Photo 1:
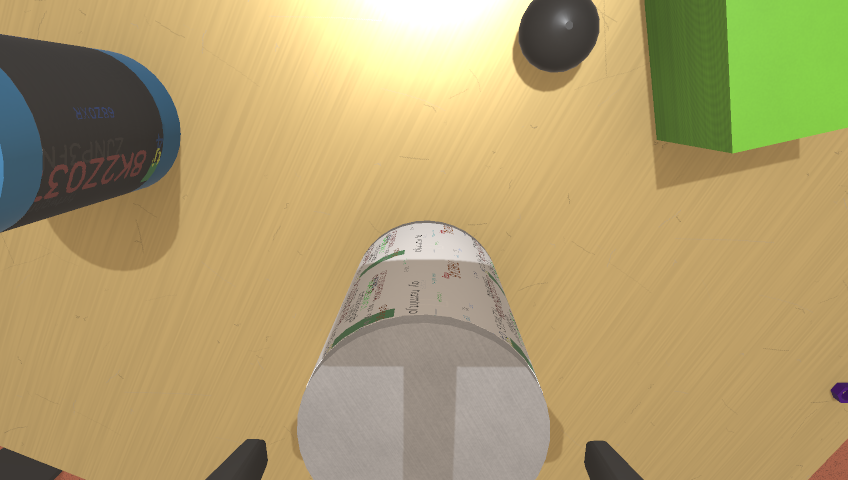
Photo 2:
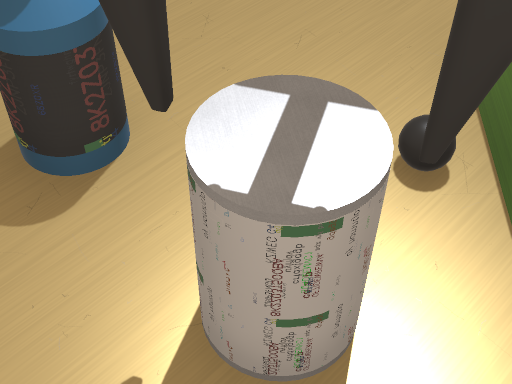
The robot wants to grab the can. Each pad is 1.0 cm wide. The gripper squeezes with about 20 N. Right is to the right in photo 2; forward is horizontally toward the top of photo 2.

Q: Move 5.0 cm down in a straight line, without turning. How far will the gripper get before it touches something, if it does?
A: All the way
